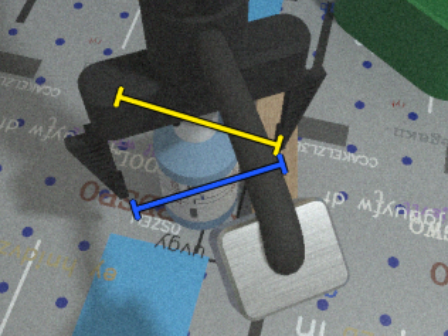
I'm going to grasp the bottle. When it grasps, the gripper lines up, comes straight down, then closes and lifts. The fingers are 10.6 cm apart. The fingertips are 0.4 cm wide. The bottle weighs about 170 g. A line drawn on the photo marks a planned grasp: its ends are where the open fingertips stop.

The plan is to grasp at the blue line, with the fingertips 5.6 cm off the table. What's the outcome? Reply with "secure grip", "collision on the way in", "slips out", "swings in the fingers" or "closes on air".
slips out
